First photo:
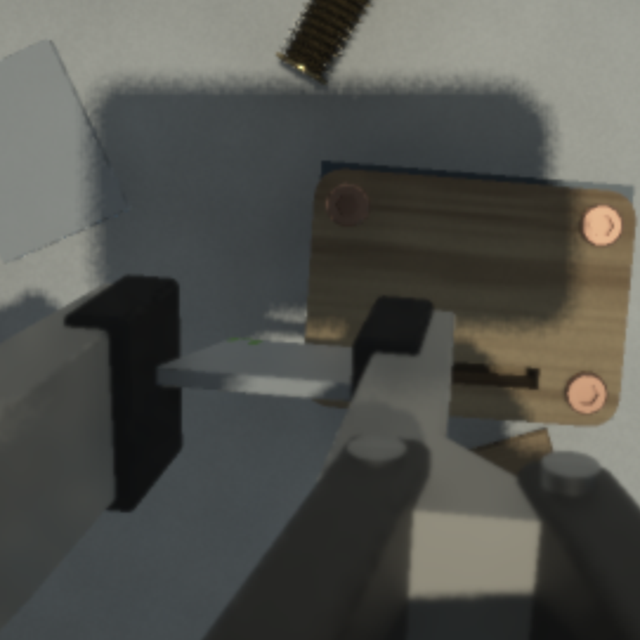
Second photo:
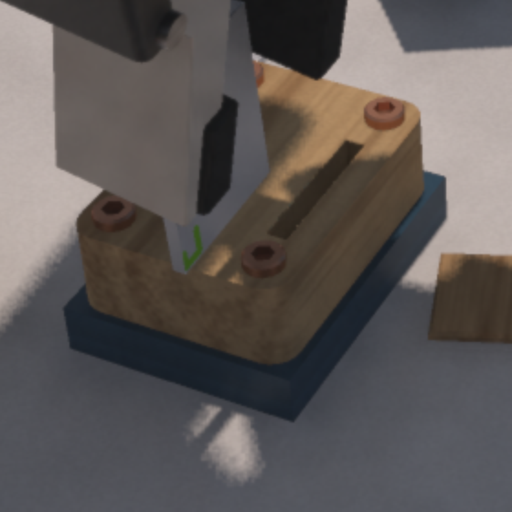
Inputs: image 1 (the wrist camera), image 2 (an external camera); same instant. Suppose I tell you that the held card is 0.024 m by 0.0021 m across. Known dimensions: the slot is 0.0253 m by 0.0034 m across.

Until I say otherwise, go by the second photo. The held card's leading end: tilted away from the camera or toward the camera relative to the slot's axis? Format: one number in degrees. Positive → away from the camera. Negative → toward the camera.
2
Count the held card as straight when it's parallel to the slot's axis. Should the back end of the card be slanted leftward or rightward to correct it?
It should be slanted rightward.
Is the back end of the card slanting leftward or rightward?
It slants leftward.
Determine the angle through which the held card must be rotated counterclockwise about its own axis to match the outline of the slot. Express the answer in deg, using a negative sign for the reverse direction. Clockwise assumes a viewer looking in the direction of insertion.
0
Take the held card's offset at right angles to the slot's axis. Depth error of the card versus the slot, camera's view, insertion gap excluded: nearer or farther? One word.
nearer
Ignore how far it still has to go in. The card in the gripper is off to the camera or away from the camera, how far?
To the camera, 16.3 mm.
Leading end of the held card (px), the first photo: (313, 351)
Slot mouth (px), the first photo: (458, 373)
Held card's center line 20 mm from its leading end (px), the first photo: (282, 370)
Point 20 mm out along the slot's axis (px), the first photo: (456, 397)
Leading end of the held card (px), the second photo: (222, 221)
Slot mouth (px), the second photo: (316, 187)
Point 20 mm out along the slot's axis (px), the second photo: (308, 84)
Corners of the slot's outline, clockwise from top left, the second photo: (345, 139), (364, 144), (286, 238), (266, 233)
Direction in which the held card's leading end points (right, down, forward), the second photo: [0.04, 0.81, 0.59]
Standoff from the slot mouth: 8.7 mm
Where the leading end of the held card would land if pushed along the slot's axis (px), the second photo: (228, 266)
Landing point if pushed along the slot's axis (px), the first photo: (322, 343)
